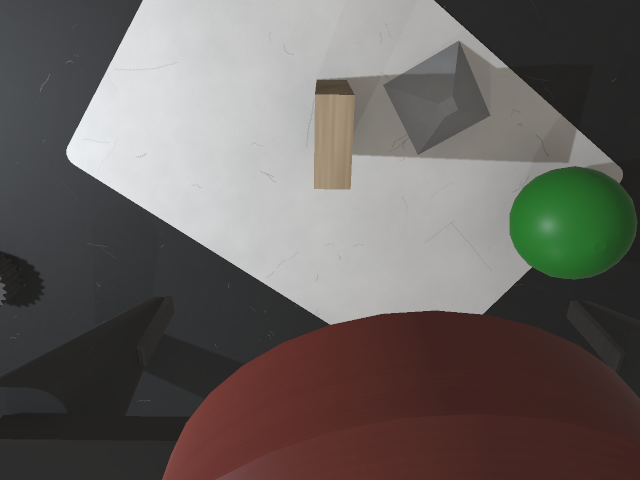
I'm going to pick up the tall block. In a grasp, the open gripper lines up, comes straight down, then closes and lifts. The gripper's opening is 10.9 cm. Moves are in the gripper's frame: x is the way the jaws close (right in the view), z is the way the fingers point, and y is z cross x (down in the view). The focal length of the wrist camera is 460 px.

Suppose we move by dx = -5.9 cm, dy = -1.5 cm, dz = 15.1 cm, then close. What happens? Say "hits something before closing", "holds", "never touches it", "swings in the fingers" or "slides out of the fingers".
hits something before closing

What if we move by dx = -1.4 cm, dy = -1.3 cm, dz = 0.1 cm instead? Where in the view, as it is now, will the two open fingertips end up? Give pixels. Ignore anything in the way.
[117, 260] and [526, 264]

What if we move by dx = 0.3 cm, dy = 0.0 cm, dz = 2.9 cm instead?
[206, 257] and [533, 261]

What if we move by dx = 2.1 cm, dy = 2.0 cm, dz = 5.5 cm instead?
[272, 275] and [542, 277]

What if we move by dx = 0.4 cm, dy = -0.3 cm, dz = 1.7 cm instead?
[201, 265] and [556, 269]

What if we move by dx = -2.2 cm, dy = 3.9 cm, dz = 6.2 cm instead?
[175, 303] and [426, 306]

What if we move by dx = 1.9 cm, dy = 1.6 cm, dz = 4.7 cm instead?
[263, 274] and [546, 277]

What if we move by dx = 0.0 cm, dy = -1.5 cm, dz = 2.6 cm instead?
[192, 217] and [537, 221]

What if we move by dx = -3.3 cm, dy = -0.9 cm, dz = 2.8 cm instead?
[95, 232] and [430, 236]
